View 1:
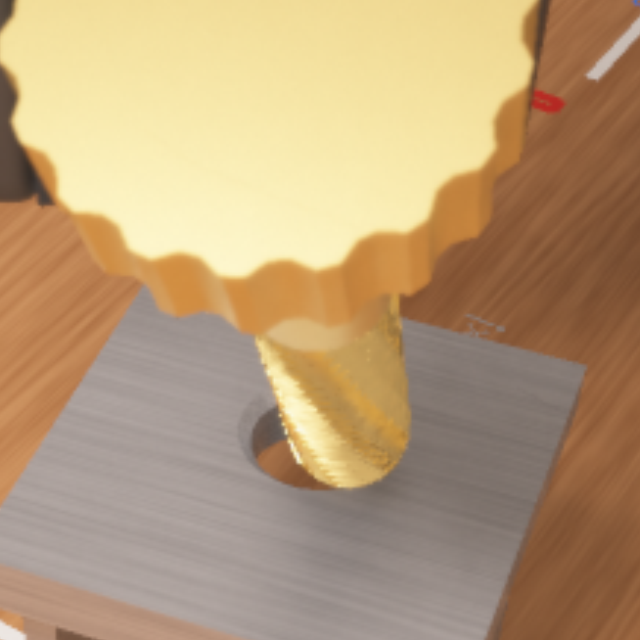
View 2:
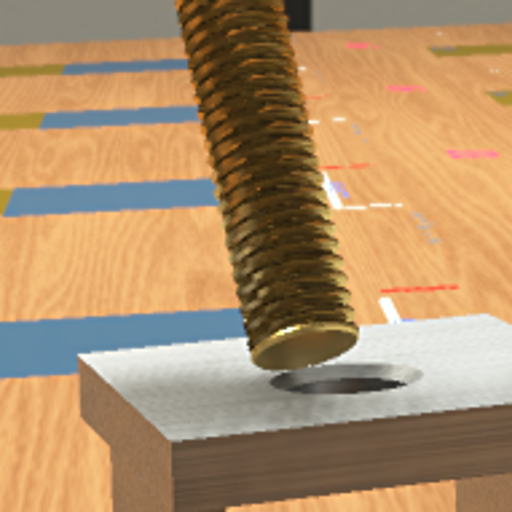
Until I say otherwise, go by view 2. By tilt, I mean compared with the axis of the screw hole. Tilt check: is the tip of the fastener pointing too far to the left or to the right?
right
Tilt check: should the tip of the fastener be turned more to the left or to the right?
left
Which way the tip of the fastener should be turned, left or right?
It should be turned to the left.
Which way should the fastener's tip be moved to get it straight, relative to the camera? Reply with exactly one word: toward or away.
away
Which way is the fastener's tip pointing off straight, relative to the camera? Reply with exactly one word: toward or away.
toward
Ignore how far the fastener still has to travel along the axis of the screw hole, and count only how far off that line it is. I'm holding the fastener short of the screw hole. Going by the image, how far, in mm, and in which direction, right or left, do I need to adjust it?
3.4 mm, right
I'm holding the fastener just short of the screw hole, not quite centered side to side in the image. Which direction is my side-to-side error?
Leftward.
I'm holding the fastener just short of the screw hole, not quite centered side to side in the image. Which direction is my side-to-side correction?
Rightward.
